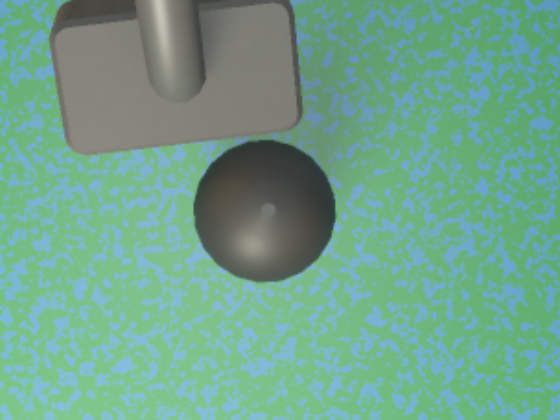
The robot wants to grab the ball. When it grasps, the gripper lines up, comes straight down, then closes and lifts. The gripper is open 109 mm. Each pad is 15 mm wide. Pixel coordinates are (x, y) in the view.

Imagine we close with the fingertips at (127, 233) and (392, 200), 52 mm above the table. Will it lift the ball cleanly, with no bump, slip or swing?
No.
